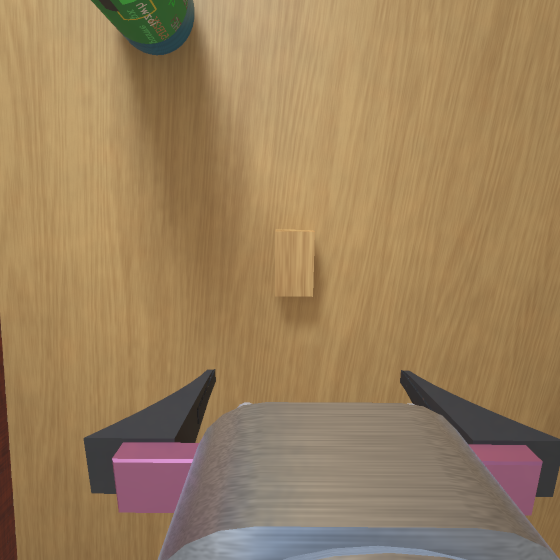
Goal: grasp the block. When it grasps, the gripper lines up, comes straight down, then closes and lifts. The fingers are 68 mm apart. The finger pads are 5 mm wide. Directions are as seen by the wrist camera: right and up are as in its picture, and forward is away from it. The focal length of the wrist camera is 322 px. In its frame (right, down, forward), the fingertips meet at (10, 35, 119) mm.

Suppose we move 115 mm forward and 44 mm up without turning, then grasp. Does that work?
Yes.

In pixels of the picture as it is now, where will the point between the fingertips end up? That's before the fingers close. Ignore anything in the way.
(294, 267)

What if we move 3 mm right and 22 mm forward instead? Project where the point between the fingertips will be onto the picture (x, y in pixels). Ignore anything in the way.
(310, 360)

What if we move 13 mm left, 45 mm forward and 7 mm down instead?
(274, 364)

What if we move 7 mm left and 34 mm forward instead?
(287, 354)

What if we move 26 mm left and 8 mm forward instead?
(239, 369)

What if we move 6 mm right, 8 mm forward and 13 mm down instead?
(321, 401)

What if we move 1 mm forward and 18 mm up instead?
(307, 325)

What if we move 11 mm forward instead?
(305, 367)

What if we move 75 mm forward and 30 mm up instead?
(297, 288)
